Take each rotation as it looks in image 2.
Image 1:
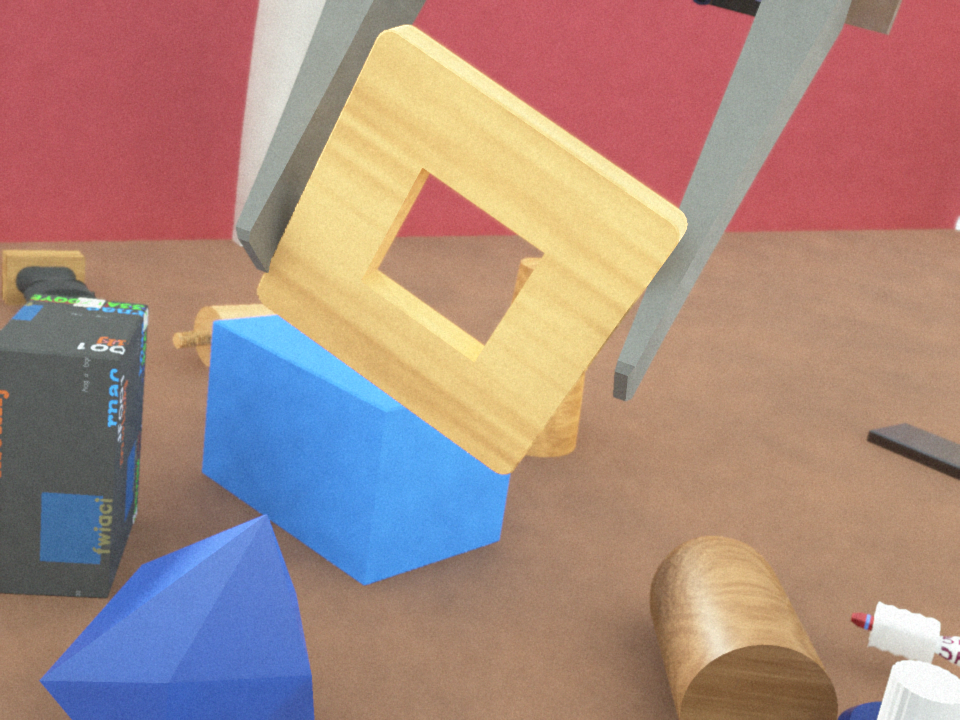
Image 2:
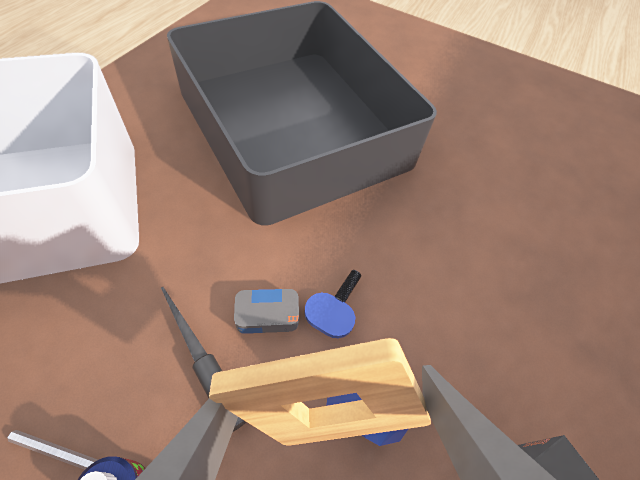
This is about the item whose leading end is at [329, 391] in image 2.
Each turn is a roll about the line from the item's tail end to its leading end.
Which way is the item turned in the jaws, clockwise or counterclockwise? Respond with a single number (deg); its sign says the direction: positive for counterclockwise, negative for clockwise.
18
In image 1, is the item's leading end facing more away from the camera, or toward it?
Toward
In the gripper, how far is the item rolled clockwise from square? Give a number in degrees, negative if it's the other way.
-18
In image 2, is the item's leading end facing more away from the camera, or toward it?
Away
